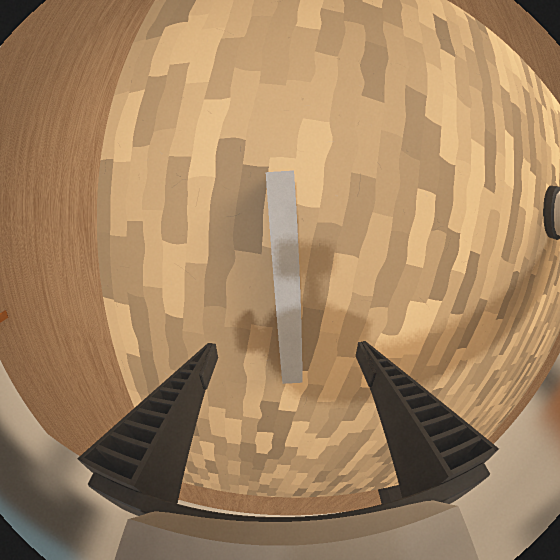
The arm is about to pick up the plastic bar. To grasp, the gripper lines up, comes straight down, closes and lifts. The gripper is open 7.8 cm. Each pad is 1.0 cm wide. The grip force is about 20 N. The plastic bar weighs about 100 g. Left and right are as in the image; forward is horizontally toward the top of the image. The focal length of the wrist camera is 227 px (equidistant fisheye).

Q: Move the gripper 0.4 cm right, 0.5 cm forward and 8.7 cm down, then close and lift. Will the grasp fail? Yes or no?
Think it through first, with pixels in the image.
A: Open fingertips: (244, 286) and (332, 286)
Their height above the table: 0.7 cm
Way in: clear.
The fingers overlap it by 2.3 cm from their tips.
Width at the pads: 2.0 cm
Once gripped, the pads press on it head-on.
Weight: about 100 g
Center of mass: (287, 289), 0.1 cm horizontally from the middle of where it's gripped
The pads can hold that.
Answer: No

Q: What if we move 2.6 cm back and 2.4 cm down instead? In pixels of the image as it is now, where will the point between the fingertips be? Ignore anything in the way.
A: (285, 360)

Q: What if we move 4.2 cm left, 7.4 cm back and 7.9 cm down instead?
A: (242, 361)

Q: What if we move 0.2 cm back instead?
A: (287, 355)

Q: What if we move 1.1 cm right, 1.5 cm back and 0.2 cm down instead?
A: (305, 370)

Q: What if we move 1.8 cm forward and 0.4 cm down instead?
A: (287, 320)

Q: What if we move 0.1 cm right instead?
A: (289, 351)

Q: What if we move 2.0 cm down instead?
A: (286, 332)

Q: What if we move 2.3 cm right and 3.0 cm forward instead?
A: (335, 301)
